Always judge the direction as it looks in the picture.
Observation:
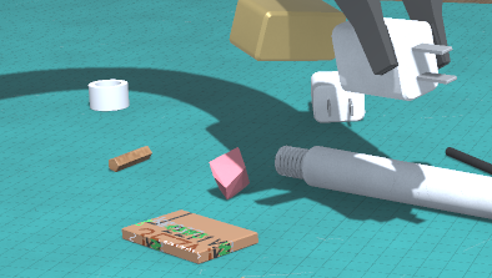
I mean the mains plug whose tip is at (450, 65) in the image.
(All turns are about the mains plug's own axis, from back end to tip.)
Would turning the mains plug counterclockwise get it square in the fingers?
No
